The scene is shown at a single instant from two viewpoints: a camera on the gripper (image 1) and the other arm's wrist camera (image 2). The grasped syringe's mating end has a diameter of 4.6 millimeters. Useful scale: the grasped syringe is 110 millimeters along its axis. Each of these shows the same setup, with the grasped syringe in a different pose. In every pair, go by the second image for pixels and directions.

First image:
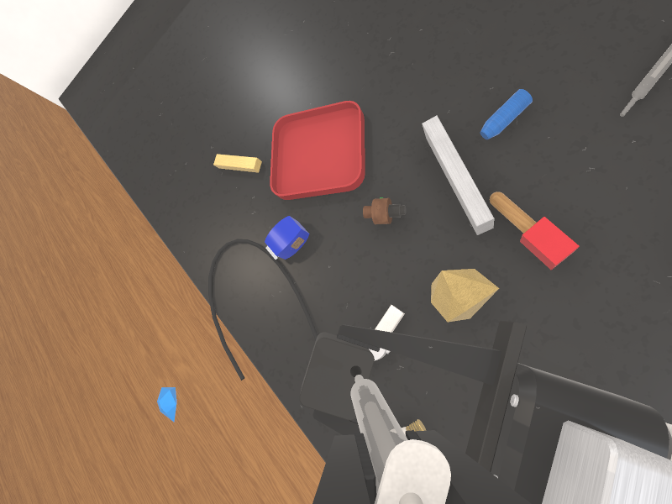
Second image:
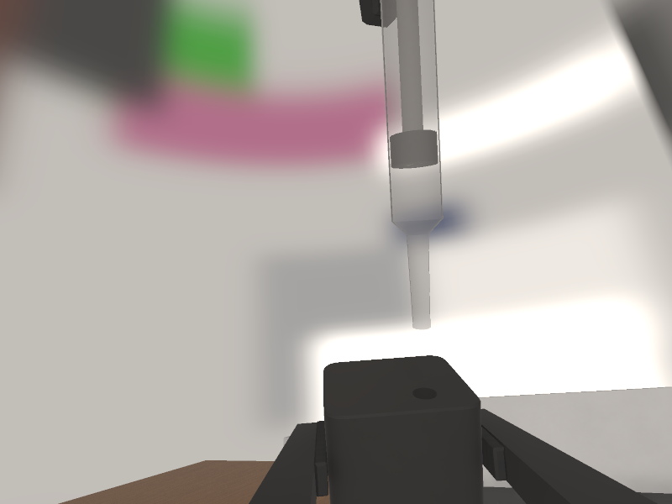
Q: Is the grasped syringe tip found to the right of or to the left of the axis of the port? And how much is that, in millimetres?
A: 0 mm

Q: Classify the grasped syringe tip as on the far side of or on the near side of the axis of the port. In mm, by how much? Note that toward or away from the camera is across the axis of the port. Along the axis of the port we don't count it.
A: 0 mm

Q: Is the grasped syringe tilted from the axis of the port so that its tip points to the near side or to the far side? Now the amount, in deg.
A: 0°
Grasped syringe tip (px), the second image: [421, 327]
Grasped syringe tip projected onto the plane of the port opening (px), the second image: [424, 393]
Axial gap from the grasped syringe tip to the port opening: 15 mm

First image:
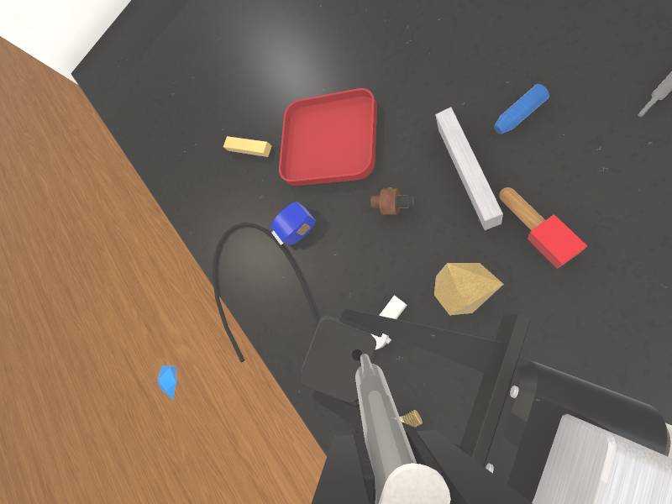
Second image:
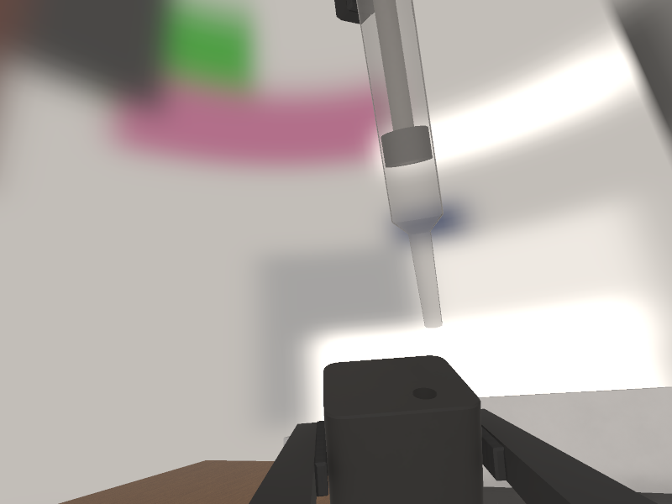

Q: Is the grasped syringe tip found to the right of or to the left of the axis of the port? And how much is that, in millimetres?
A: 2 mm right

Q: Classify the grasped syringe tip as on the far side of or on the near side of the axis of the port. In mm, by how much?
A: 0 mm

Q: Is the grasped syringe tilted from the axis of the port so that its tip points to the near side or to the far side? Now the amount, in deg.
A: 3° to the far side
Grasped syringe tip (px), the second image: [433, 325]
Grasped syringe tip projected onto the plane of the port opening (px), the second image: [436, 394]
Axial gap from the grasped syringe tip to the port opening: 15 mm

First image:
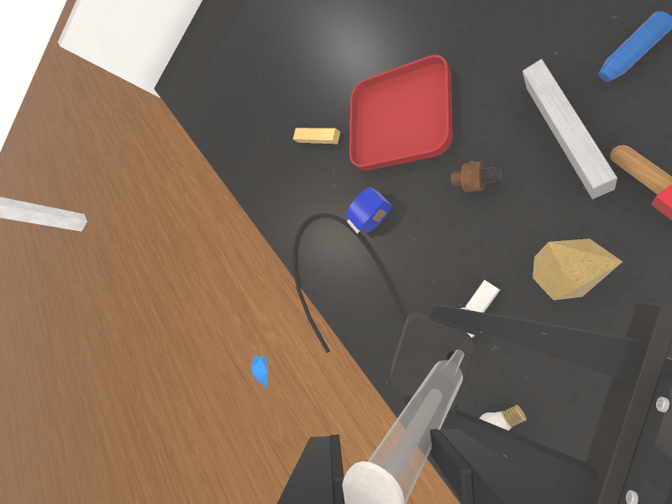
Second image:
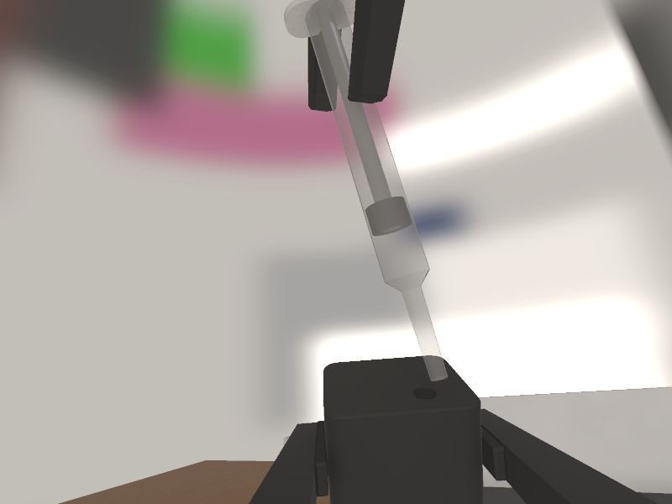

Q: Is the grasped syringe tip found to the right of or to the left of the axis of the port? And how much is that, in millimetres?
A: 3 mm right

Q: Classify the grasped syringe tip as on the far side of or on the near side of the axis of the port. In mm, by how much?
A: 0 mm

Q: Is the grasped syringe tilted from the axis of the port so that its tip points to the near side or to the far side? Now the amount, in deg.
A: 12° to the near side
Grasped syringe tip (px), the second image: [439, 378]
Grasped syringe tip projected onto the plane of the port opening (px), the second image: [439, 394]
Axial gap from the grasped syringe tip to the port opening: 4 mm

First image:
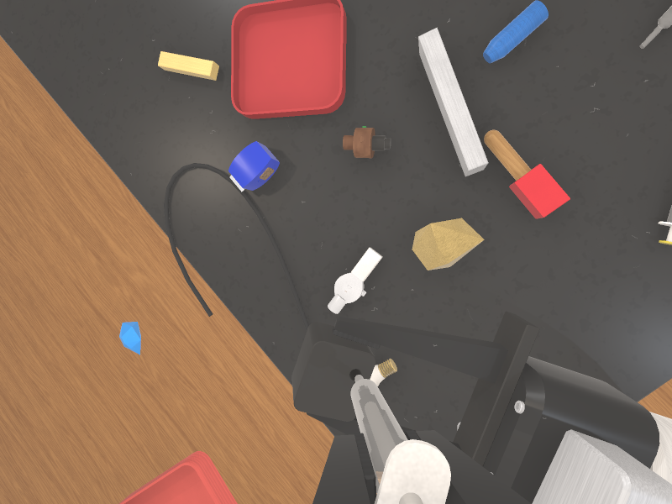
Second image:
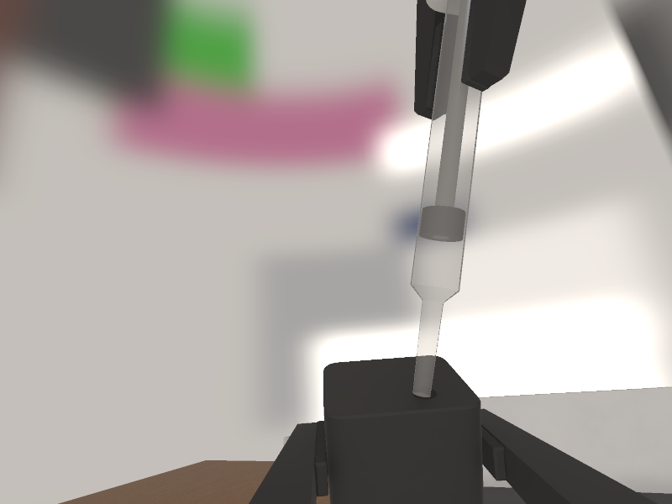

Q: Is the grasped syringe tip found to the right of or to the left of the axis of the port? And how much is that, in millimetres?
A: 1 mm left

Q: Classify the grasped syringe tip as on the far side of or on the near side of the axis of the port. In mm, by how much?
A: 2 mm to the near side

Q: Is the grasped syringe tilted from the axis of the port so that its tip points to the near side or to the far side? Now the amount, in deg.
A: 14° to the near side
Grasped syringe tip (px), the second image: [421, 394]
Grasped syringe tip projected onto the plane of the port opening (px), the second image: [421, 397]
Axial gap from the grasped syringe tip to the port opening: 1 mm

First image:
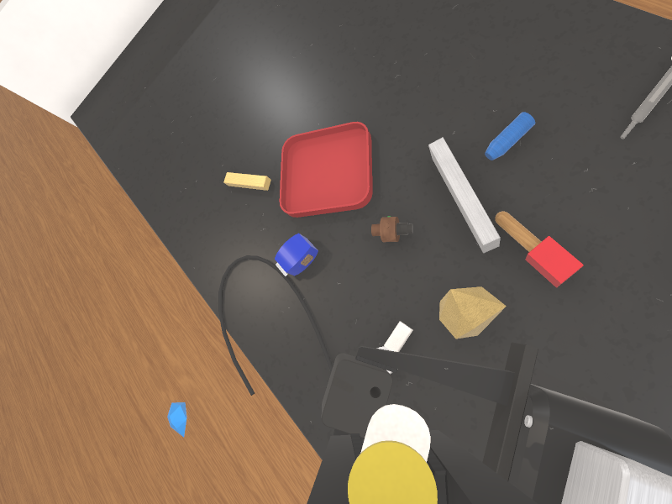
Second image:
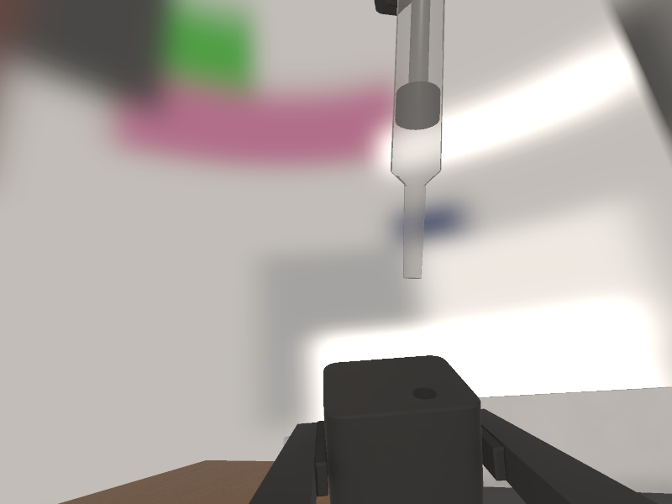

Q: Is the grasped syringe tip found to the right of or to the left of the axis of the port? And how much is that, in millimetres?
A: 1 mm left

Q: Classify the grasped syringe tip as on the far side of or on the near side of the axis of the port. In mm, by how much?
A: 3 mm to the near side

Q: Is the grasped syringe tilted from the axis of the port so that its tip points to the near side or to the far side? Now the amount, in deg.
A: 14° to the near side
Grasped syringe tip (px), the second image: [412, 278]
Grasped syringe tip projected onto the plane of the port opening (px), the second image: [417, 400]
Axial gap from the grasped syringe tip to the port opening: 26 mm

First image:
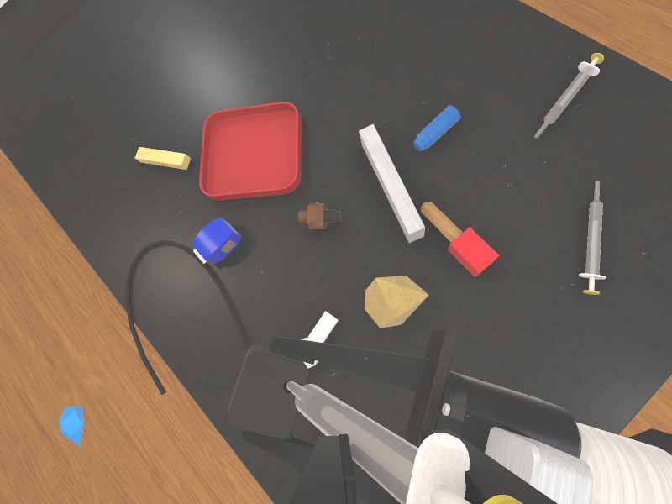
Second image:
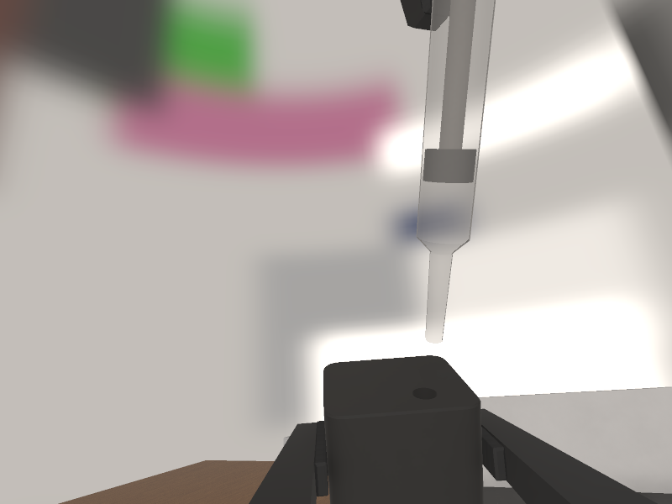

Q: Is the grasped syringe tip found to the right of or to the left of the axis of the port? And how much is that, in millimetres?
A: 2 mm right

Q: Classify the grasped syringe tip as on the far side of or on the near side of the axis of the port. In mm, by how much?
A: 2 mm to the far side

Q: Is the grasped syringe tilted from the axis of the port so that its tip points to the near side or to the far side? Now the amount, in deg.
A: 9° to the far side
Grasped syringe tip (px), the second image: [433, 339]
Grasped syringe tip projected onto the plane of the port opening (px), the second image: [435, 389]
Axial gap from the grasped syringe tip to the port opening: 11 mm
